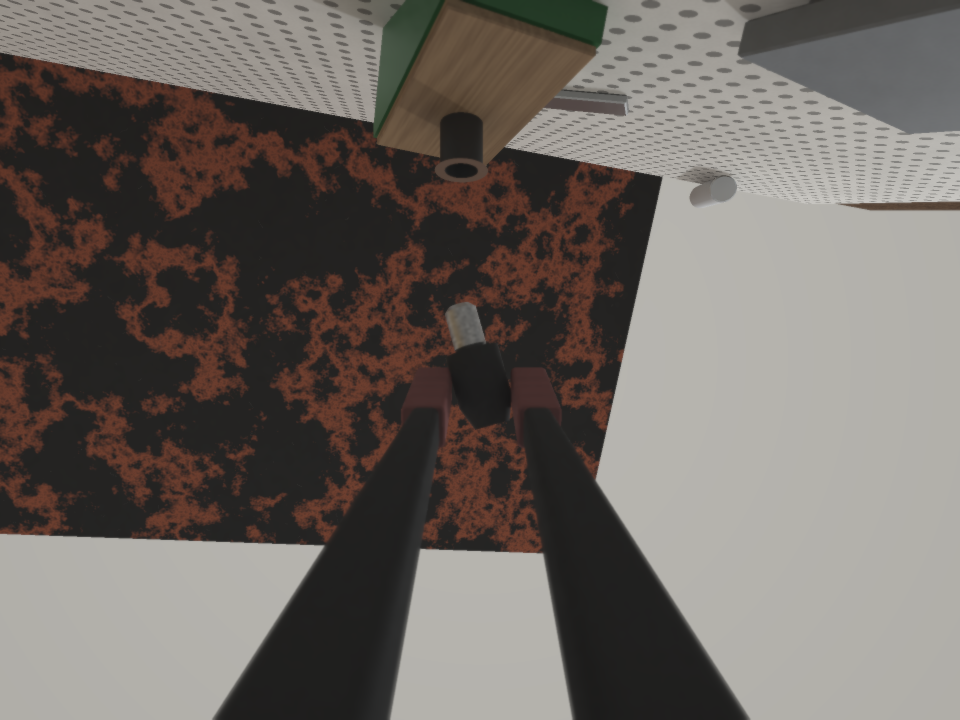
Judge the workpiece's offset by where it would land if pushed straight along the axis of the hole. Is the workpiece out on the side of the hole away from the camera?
No
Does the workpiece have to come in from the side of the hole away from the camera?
No
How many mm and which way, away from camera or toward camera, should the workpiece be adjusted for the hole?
1.4 mm away from the camera.
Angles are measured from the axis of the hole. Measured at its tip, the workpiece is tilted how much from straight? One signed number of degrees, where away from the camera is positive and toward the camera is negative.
+2°
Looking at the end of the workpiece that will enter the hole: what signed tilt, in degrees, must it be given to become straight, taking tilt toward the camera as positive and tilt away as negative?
2°
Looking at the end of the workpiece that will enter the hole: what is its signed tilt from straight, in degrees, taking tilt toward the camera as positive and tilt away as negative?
-2°
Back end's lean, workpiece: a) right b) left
a
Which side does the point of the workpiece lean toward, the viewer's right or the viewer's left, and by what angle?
The viewer's left, 16°
